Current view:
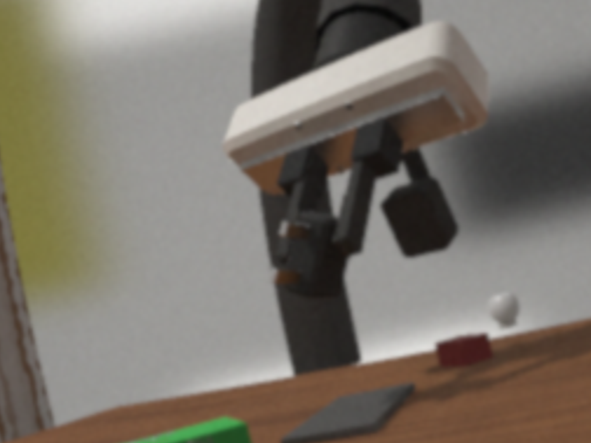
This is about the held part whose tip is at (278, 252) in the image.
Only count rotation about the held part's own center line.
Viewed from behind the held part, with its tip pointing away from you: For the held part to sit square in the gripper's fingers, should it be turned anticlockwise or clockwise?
Clockwise
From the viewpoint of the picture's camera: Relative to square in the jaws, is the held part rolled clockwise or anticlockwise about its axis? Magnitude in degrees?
Clockwise, 27°
